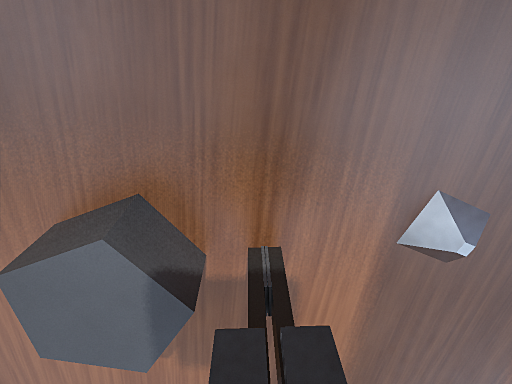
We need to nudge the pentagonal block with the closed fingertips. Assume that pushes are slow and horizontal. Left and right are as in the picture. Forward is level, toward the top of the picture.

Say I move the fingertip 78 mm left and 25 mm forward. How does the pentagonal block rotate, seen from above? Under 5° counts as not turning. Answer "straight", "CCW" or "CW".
CCW

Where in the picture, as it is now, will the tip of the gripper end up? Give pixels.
[107, 222]

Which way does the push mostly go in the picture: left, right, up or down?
left
